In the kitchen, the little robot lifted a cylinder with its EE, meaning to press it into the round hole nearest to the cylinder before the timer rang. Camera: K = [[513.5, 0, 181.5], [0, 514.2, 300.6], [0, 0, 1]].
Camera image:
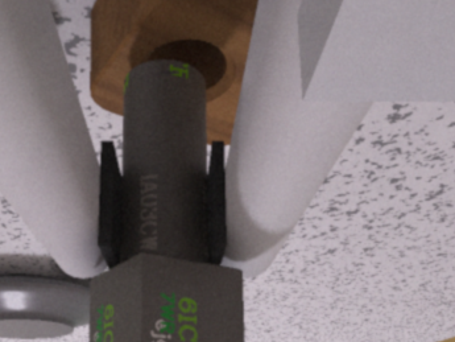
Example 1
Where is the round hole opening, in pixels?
[186, 76]
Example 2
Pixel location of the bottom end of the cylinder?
[164, 87]
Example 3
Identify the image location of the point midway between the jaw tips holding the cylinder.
[165, 233]
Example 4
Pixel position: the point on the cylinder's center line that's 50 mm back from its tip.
[164, 305]
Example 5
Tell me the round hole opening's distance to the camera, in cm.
12.9 cm
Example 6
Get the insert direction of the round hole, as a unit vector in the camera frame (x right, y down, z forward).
[-0.04, -0.97, 0.25]
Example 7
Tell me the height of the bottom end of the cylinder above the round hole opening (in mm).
4.5 mm
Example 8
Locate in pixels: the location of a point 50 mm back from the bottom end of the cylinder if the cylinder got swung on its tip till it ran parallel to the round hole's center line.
[172, 303]
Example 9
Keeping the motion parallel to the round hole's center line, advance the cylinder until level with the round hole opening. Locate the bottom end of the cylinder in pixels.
[164, 69]
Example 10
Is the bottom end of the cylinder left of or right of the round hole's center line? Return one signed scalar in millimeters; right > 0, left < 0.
-5.0
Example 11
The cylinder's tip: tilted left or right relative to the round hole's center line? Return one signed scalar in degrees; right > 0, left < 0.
2
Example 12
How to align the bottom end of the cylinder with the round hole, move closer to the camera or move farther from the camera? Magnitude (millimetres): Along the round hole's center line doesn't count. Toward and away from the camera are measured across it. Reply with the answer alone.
Farther, 2.4 mm
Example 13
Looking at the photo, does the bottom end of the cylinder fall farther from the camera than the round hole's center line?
No
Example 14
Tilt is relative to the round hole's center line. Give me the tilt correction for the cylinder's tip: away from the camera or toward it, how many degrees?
Away from the camera, 2°
